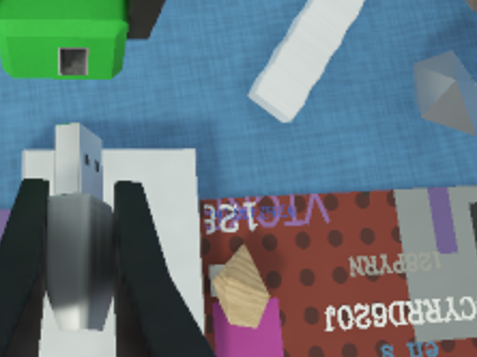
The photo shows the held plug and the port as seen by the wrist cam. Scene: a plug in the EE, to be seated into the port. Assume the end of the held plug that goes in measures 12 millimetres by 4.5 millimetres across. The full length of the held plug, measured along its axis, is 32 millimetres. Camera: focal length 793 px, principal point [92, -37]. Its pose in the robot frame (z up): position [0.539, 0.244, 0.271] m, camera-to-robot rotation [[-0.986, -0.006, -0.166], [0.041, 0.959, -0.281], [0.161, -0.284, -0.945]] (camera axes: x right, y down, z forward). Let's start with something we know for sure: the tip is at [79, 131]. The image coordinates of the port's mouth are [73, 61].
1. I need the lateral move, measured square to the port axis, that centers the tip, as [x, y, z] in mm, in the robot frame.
[0.8, 0.8, -3.6]
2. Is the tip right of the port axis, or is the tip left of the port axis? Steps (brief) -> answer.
Tip at [79, 131], port at [73, 61]
Gap along the axis ≈ 15.0 mm
Pushed straight in, it lands at [80, 53]
Its miss has a component of 6.8 px right
Scale that way ≈ 5.31 px/mm
Offset = 6.8 / 5.31 = 1.3 mm
Answer: right
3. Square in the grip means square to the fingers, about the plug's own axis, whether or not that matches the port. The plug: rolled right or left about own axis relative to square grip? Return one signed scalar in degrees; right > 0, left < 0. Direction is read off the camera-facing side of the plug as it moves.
-21
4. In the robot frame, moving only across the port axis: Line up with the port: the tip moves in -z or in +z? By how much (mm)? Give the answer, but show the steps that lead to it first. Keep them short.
Move right ≈ -1.3 mm, along [-0.99, 0.05, 0.14]
Move away from the camera ≈ 3.6 mm, along [-0.12, 0.25, -0.96]
z: -1.3 × 0.14 + 3.6 × -0.96 = -3.6 mm
Answer: 3.6 mm -z
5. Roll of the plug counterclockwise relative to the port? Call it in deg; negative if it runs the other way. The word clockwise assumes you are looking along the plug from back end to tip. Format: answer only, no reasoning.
21
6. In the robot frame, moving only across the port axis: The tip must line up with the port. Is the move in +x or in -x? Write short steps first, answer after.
Move right ≈ -1.3 mm, along [-0.99, 0.05, 0.14]
Move away from the camera ≈ 3.6 mm, along [-0.12, 0.25, -0.96]
x: -1.3 × -0.99 + 3.6 × -0.12 = 0.9 mm
Answer: +x
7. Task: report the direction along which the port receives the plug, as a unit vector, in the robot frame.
[-0.08, -0.97, -0.24]
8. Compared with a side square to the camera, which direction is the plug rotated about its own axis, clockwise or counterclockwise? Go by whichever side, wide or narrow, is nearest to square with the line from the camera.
counterclockwise
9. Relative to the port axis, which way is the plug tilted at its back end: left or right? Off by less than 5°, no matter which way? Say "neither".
neither
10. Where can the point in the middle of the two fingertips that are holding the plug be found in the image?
[81, 222]
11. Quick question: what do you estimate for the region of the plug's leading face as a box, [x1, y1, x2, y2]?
[54, 121, 102, 141]
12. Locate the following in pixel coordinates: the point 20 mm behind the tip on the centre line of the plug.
[80, 251]
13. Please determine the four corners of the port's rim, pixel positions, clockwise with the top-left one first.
[59, 47], [86, 47], [86, 74], [60, 74]
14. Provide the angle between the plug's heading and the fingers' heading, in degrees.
53
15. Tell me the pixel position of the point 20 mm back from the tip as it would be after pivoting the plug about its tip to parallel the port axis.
[78, 250]
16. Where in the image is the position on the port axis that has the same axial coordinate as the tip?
[72, 138]
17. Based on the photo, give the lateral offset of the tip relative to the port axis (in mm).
3.8
